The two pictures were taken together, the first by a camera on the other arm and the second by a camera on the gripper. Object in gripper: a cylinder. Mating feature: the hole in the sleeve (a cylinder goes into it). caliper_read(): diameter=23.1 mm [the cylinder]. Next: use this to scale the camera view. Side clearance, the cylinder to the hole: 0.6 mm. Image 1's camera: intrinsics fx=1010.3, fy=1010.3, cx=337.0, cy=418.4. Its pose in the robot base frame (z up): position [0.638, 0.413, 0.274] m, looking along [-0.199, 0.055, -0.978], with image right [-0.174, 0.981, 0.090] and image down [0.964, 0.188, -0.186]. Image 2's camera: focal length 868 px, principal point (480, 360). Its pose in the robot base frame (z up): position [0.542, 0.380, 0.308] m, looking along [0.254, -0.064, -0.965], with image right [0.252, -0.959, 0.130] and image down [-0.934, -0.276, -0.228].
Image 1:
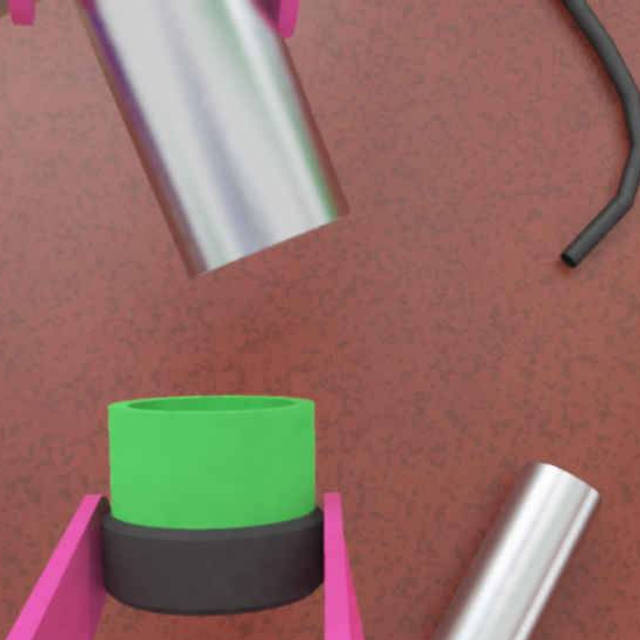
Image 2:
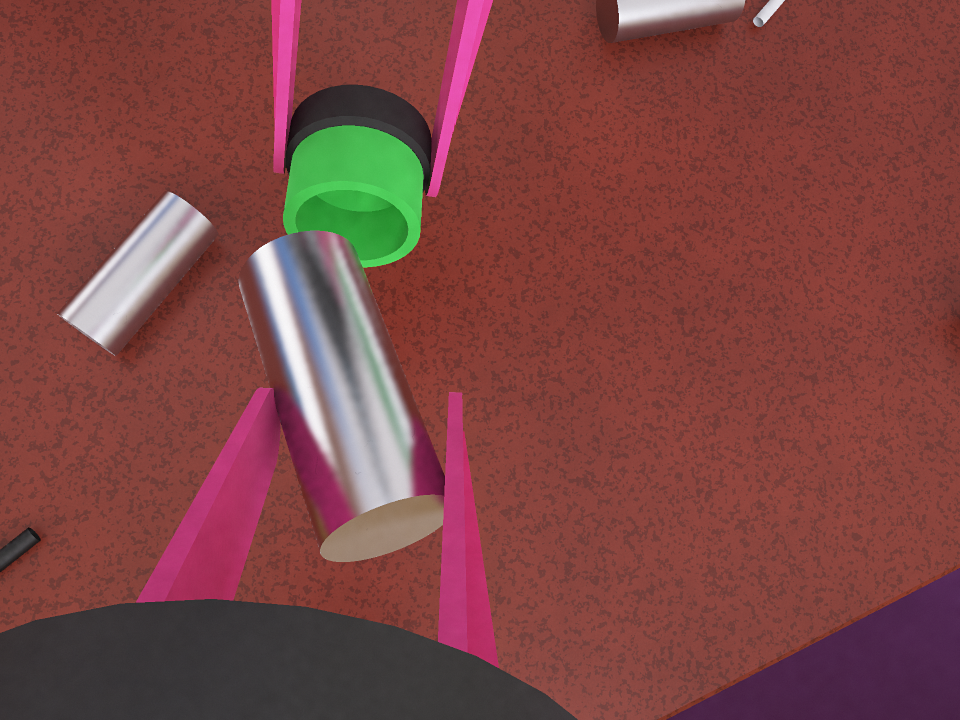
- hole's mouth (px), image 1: (212, 403)
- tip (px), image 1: (270, 246)
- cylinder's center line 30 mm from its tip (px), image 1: (181, 23)
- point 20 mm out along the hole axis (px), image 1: (209, 265)
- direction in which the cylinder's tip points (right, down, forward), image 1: [0.37, 0.91, 0.17]
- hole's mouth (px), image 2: (352, 227)
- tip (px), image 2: (299, 271)
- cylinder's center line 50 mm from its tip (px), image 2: (380, 504)
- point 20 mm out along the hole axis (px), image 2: (344, 303)
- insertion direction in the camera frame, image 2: [0.01, -0.87, 0.50]
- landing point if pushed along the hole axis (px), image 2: (311, 184)
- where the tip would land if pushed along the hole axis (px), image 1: (273, 410)

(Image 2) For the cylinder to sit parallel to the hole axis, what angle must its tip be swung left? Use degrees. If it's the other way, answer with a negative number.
-21.3

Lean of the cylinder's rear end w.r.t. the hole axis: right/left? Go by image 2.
right

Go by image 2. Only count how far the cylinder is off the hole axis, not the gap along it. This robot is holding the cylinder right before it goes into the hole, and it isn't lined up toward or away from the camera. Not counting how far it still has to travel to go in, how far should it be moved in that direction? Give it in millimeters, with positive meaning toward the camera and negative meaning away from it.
-12.0 mm

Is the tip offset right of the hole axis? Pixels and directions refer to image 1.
yes

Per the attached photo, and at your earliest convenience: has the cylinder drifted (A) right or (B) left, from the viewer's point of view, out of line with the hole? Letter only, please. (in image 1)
A
